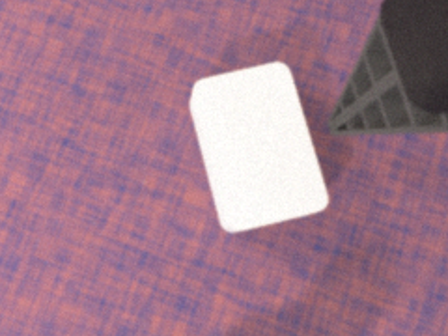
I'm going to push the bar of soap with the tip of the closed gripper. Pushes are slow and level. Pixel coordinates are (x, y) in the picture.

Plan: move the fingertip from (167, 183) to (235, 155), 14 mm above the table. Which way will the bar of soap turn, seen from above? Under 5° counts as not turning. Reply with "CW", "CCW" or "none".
none
